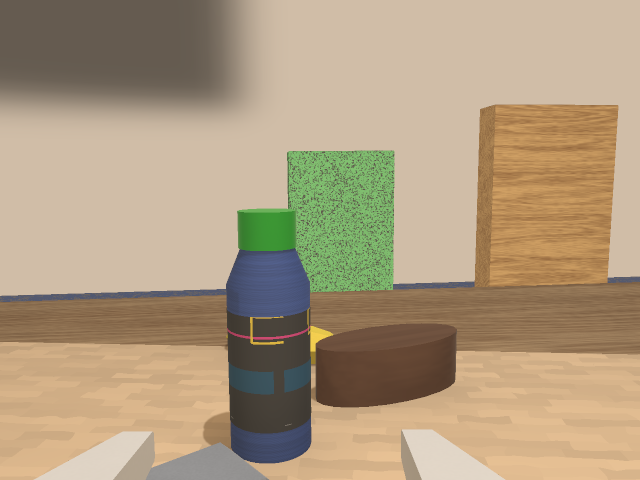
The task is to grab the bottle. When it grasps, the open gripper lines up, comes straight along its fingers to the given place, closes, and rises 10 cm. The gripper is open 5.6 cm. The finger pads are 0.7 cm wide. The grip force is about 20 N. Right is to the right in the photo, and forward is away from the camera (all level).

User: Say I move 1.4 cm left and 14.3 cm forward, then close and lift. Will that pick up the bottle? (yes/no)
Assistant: yes

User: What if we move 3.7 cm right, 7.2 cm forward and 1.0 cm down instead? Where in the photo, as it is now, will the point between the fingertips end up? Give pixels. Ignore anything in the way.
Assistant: [396, 368]

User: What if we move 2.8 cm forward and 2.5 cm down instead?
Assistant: [287, 476]

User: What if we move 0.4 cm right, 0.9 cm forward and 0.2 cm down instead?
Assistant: [298, 433]

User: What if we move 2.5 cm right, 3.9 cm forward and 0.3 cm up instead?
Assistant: [369, 367]

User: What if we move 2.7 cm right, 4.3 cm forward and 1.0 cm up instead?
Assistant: [377, 342]

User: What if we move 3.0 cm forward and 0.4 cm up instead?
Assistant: [285, 375]

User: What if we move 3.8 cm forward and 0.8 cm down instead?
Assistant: [288, 403]
